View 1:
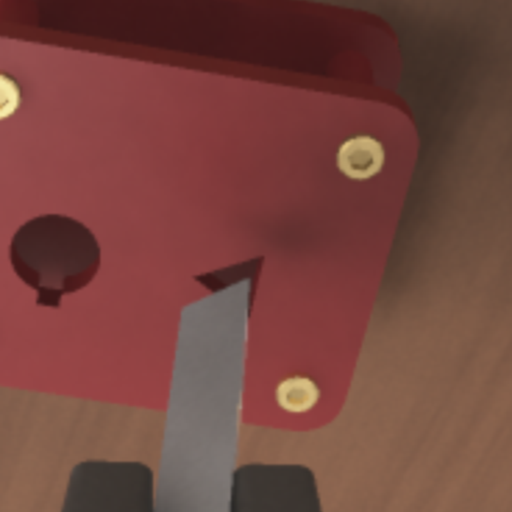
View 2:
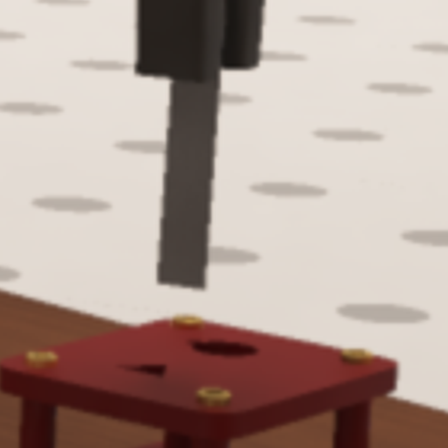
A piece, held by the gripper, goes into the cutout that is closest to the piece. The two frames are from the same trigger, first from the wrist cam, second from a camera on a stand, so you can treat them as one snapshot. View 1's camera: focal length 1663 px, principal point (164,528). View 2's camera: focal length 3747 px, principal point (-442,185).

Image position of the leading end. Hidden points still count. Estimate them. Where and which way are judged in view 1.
(226,309)
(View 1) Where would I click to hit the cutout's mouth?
(235,284)
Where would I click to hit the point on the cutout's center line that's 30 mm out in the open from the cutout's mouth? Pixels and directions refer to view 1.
(238,459)
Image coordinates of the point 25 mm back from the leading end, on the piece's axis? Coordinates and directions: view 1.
(209,470)
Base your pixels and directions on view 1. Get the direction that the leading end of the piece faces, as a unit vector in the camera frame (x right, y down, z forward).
[0.08, -0.64, 0.76]
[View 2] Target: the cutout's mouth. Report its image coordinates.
(148,369)
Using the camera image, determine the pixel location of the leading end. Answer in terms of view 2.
(187,285)
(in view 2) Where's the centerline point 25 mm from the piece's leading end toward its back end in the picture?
(200,103)
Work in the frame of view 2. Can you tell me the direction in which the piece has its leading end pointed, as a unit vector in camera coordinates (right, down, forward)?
[-0.05, 0.99, 0.13]
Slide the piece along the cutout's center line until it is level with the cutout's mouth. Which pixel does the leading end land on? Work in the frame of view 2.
(182,372)
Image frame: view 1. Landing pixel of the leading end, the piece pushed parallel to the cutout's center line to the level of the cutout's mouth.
(225,245)
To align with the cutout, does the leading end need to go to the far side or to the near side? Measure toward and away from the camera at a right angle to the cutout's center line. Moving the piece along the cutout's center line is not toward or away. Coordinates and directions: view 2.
Far side
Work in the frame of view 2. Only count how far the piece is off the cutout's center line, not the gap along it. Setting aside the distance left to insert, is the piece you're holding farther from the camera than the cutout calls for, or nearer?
Nearer
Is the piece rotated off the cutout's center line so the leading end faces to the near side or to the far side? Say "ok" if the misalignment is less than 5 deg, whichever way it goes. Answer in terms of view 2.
ok
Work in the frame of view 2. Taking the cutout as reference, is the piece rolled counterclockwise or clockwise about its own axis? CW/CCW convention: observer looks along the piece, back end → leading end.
Counterclockwise
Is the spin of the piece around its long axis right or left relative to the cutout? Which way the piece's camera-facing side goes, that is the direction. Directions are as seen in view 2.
Right
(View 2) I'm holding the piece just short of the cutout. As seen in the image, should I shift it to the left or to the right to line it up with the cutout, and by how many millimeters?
To the left, 4.6 mm
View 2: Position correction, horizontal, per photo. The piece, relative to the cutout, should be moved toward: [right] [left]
Left
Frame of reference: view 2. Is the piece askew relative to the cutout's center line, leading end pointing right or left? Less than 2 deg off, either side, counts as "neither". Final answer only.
neither
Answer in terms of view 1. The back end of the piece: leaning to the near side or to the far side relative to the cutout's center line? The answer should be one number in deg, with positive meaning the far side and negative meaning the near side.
0
